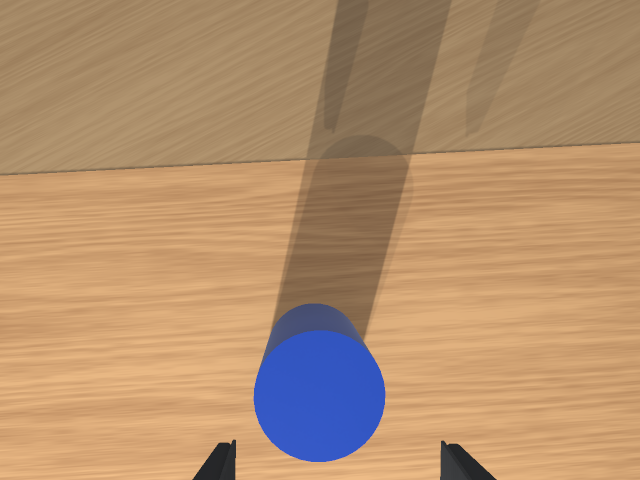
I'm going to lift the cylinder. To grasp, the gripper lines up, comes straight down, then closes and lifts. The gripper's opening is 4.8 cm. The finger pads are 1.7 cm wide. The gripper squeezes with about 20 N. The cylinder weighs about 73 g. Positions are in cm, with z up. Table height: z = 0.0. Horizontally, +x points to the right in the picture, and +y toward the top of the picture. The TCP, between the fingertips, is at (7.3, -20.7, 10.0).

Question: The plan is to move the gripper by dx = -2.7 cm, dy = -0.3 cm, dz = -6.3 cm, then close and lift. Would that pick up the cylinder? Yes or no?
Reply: No

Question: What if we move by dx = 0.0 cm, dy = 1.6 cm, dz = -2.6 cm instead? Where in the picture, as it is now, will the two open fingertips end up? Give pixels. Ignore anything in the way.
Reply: (246, 375) and (416, 377)

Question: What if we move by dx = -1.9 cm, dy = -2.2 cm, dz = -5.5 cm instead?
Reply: (199, 468) and (341, 468)

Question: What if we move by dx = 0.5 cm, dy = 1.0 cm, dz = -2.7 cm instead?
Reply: (265, 396) and (433, 397)

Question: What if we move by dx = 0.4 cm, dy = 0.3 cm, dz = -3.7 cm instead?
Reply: (264, 408) and (421, 409)
